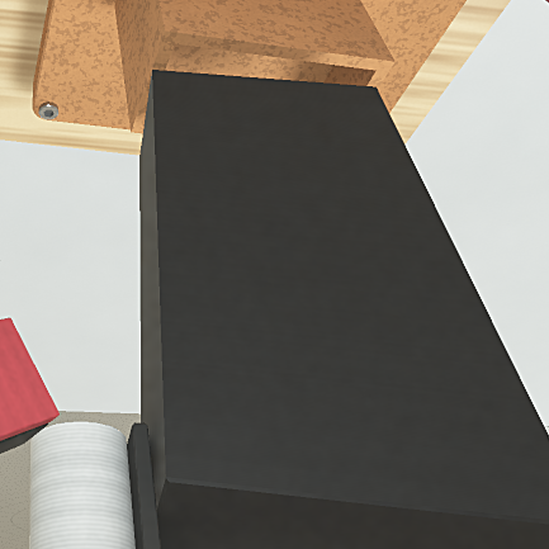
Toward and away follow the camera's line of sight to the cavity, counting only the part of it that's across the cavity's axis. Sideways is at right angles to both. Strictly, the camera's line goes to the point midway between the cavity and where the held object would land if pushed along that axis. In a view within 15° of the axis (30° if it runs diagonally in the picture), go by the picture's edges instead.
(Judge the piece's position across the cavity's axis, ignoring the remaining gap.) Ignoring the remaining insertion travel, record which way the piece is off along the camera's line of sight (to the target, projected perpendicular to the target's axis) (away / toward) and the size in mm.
Toward, 3.7 mm

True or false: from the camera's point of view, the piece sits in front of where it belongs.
True

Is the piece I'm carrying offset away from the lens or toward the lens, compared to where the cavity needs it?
It's offset toward the lens.

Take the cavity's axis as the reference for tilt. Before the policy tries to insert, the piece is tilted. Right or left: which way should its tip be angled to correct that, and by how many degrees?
Left, 2 degrees

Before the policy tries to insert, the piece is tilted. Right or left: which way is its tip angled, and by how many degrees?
Right, 2 degrees

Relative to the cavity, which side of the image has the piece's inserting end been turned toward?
Right

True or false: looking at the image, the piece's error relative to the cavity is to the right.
False

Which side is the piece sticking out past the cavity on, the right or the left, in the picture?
left

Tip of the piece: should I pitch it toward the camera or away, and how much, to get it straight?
Toward, 9°

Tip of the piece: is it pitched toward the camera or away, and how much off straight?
Away, 9°

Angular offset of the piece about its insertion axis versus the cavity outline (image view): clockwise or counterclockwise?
counterclockwise

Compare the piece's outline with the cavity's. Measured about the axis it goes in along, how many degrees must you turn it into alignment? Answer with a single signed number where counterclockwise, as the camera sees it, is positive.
-8 degrees
